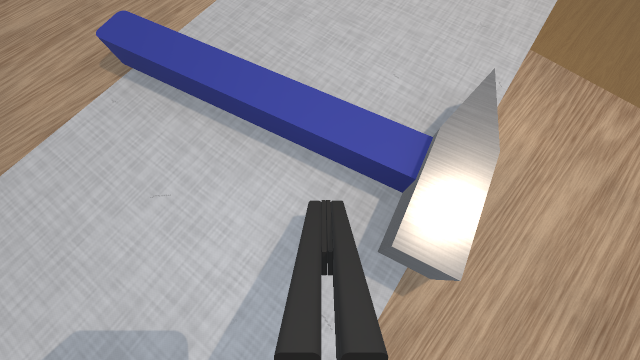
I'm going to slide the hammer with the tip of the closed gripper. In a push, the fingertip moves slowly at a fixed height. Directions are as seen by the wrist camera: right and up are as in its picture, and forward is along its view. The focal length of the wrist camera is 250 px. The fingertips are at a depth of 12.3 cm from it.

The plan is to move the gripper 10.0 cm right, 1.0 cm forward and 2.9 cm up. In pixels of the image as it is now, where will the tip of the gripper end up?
[514, 152]

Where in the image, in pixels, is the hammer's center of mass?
[418, 170]

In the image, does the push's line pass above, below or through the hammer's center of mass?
Below it

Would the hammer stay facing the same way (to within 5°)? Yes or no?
No

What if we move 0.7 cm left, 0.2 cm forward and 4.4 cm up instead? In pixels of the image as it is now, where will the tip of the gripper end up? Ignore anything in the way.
[312, 122]

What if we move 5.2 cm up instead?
[325, 104]

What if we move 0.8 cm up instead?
[325, 193]
